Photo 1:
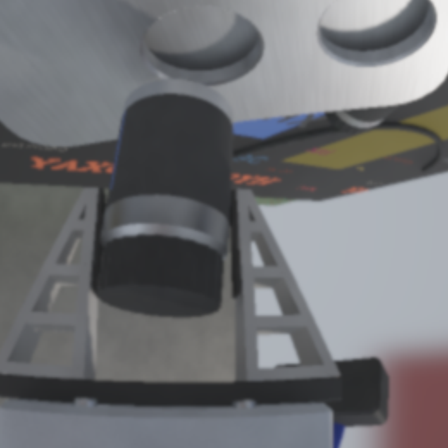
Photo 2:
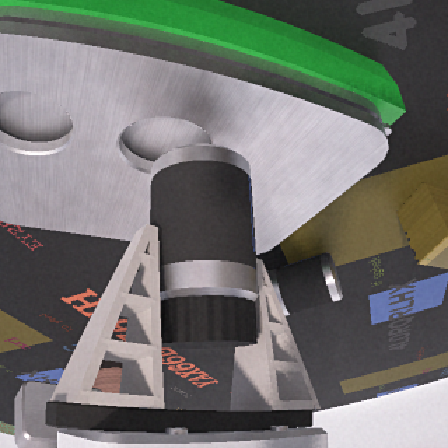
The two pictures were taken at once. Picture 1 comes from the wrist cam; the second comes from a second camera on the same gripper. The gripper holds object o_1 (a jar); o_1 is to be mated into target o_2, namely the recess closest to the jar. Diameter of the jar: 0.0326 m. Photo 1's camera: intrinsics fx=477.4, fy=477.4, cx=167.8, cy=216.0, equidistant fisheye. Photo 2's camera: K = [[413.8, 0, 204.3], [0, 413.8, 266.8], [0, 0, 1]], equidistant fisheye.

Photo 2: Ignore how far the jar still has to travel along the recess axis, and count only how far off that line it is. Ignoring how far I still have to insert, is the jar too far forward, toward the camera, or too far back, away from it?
It's too far forward.
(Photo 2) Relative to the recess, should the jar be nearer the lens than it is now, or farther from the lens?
Farther
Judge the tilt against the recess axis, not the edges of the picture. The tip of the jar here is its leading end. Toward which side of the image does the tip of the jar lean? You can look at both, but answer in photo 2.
Left
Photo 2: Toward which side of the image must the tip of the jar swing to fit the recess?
Right
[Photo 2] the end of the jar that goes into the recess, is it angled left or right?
left
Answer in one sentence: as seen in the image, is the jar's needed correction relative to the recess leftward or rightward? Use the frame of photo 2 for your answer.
Its needed correction is leftward.
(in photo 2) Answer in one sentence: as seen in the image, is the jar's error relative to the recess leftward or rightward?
Its error is rightward.
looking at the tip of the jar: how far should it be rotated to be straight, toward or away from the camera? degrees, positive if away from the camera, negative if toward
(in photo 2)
+6°
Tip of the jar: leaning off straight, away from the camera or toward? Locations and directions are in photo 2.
Toward
